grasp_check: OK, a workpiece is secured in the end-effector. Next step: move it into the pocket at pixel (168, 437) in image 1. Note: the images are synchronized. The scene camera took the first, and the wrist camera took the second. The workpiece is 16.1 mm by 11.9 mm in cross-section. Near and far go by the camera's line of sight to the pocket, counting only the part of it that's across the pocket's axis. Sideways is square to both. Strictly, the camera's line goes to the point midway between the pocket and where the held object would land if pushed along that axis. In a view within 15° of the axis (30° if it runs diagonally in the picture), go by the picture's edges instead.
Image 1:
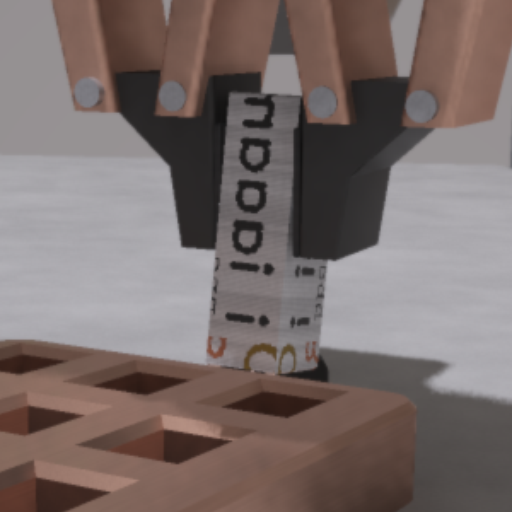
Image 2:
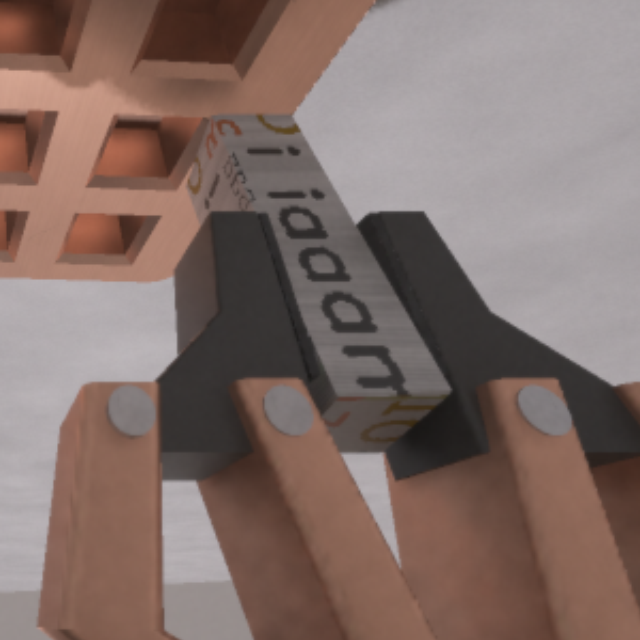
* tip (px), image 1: (262, 367)
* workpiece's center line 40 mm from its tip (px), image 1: (286, 112)
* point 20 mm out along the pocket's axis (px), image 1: (169, 308)
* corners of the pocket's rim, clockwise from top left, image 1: (91, 444), (163, 418), (242, 431), (174, 459)
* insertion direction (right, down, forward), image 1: [-0.03, 0.98, 0.21]
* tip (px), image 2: (234, 150)
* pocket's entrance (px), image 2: (147, 155)
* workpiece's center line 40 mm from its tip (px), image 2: (353, 408)
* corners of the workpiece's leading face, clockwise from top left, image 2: (210, 113), (290, 112), (256, 183), (185, 184)
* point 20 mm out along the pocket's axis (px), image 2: (170, 254)
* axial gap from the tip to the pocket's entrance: 9.4 mm
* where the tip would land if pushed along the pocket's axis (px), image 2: (219, 105)
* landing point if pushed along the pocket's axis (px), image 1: (261, 424)

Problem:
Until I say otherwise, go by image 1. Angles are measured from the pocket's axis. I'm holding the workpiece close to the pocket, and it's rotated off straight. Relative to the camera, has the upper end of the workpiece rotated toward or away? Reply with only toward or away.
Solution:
away

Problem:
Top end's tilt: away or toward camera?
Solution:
away

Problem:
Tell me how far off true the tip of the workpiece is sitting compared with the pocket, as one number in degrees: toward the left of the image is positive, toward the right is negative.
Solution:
4°

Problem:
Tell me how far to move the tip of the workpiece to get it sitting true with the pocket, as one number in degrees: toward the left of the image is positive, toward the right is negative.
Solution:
-4°

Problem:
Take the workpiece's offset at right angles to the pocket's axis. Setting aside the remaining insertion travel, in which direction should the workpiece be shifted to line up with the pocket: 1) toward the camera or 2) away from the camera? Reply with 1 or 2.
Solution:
1

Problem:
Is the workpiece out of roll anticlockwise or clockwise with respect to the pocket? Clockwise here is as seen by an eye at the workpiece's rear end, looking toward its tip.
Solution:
anticlockwise
